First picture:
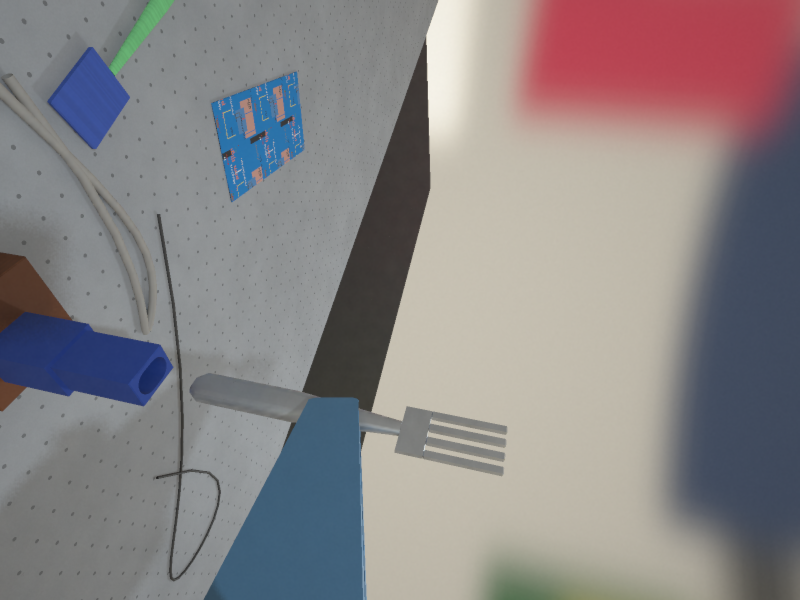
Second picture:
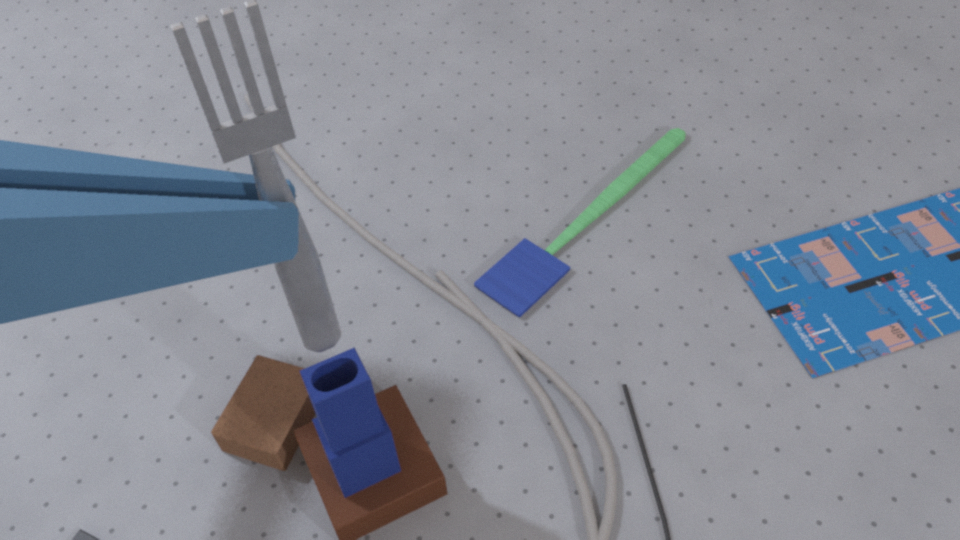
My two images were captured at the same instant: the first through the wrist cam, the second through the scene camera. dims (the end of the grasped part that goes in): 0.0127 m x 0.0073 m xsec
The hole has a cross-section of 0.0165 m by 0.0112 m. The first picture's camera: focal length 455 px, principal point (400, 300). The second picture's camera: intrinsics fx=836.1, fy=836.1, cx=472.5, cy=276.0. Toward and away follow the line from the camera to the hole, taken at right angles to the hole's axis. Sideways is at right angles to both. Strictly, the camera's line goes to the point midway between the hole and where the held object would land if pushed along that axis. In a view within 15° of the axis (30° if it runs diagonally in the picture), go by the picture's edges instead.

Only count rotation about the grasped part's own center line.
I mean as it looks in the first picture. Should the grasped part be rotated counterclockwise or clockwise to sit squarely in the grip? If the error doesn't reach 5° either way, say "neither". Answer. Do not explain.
Clockwise
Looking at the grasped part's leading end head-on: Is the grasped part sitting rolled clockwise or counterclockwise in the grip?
Clockwise
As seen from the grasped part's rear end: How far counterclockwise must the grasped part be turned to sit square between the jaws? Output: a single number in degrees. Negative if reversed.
-13
